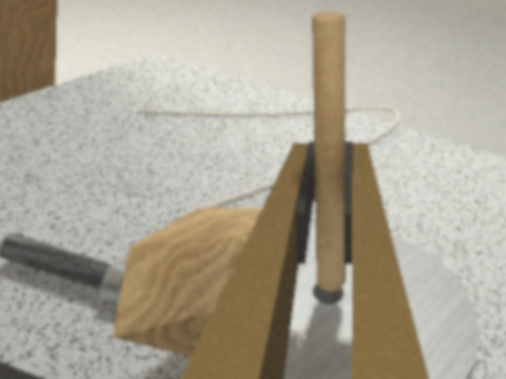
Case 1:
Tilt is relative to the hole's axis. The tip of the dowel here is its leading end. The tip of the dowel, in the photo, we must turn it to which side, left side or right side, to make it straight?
left

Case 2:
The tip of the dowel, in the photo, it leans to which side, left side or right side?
right

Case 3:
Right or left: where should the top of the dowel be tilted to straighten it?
right

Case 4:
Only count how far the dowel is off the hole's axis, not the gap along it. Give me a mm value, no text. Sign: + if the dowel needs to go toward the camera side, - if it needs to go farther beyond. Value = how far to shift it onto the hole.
-3

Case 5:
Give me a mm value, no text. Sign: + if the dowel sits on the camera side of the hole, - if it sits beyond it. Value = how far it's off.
3
